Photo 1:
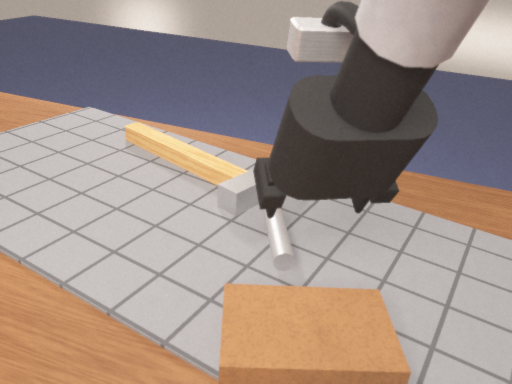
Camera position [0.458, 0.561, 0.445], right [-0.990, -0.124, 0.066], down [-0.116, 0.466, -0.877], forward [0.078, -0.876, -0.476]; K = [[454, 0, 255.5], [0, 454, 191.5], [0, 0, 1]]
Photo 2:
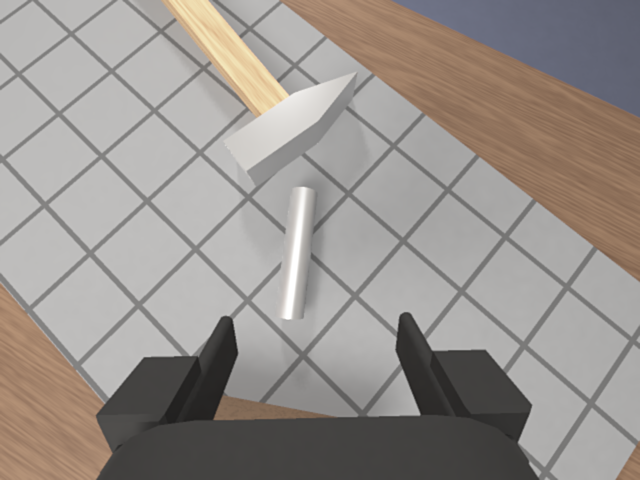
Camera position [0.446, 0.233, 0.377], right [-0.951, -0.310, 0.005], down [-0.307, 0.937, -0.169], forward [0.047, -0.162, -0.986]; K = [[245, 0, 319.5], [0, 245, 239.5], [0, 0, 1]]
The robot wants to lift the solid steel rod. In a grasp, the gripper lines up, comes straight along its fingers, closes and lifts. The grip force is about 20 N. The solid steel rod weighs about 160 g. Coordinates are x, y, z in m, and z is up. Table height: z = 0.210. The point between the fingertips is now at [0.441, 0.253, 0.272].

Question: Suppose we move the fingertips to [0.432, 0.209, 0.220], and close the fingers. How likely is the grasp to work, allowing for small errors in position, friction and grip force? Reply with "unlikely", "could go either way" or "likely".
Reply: unlikely
